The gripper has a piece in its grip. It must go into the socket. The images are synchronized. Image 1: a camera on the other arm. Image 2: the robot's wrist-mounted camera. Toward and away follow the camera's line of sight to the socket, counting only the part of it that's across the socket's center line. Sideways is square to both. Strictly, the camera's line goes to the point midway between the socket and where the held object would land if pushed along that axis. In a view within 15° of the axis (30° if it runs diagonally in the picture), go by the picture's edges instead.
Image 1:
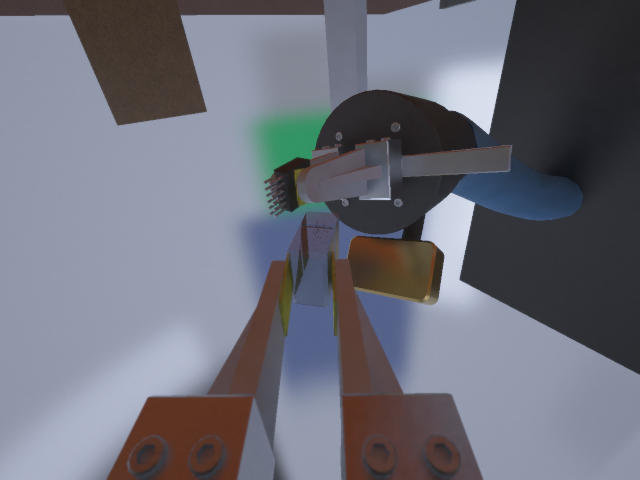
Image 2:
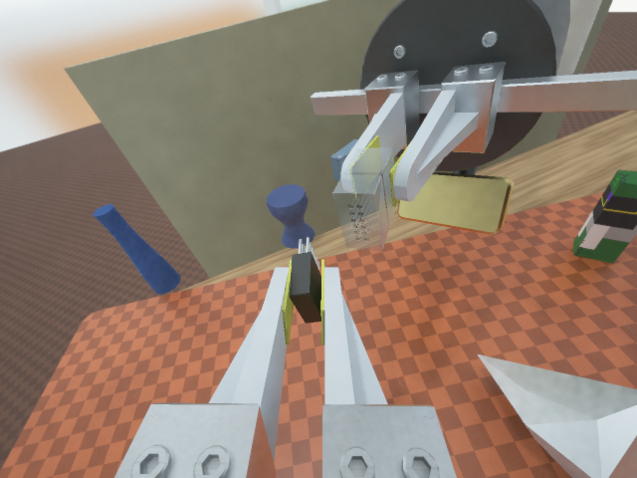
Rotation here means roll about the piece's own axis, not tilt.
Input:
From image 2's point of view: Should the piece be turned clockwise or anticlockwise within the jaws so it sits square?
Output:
clockwise
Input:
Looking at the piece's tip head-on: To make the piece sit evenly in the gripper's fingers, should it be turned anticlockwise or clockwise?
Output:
anticlockwise
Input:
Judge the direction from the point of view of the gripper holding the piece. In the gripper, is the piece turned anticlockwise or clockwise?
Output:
anticlockwise
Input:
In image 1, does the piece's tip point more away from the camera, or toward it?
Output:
toward
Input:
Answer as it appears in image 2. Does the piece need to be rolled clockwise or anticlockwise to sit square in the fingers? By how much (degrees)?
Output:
14° clockwise
